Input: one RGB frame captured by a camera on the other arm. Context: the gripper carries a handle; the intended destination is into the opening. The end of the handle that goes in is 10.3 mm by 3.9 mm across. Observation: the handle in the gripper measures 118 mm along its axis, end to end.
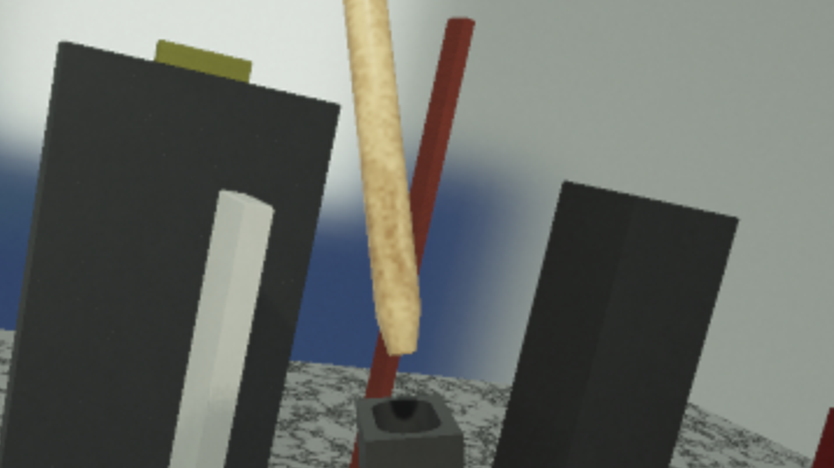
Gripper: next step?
Swing the handle's rear end 3° right and 13° towards the camera, pivoting on its leading end. Then push it straight in.
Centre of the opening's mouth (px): (405, 415)
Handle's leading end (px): (402, 353)
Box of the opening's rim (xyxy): [371, 399, 441, 433]
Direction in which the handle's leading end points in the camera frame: [0.10, 0.99, -0.06]
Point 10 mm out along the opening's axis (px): (400, 312)
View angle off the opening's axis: 75°
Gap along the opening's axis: 6.1 mm
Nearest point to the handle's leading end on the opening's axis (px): (402, 353)
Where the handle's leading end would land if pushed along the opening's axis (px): (405, 416)
